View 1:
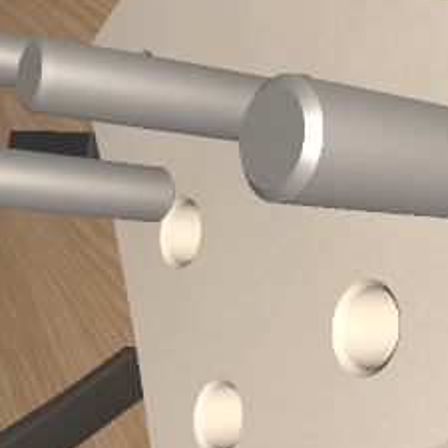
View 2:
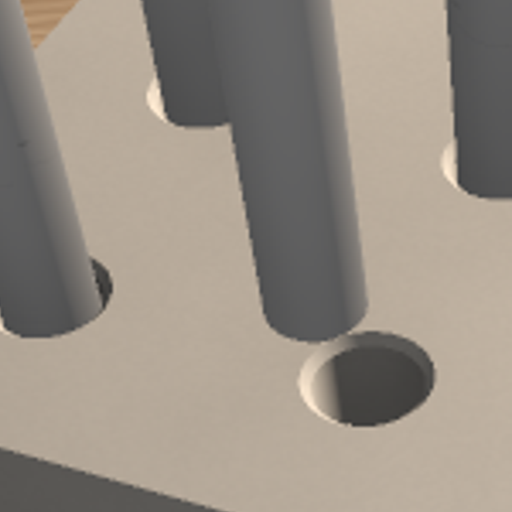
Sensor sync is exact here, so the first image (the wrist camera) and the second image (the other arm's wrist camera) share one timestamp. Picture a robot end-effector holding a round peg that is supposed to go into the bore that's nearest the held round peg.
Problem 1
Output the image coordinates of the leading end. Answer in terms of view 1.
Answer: (162, 195)
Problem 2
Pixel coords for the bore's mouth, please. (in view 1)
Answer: (179, 232)
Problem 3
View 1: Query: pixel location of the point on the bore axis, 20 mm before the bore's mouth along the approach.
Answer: (83, 224)
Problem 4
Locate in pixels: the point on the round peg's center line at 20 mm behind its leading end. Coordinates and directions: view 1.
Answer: (63, 184)
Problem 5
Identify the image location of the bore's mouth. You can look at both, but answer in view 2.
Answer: (367, 378)
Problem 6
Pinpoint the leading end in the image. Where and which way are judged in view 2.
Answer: (316, 313)
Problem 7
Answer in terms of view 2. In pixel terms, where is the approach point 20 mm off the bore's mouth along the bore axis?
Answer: (345, 202)
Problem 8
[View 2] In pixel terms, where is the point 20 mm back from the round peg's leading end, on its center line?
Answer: (289, 130)
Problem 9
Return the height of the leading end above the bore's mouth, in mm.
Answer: 4
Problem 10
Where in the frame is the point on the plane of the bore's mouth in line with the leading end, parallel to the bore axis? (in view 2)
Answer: (321, 346)
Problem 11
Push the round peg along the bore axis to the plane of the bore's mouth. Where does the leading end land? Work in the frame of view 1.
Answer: (180, 197)
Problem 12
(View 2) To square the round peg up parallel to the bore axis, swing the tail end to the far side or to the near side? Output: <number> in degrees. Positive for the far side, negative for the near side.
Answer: 0
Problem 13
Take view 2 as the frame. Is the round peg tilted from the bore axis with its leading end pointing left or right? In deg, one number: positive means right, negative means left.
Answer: 0
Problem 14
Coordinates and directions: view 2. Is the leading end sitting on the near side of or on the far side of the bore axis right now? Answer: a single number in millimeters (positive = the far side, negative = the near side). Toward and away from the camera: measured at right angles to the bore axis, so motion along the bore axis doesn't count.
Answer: +5
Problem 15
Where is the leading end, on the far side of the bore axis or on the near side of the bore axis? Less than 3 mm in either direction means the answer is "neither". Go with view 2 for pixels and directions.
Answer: far side
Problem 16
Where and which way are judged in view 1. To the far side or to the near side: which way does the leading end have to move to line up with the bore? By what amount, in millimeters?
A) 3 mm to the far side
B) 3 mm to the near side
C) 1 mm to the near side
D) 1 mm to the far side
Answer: C
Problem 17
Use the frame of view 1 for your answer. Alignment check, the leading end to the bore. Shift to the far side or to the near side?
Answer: near side
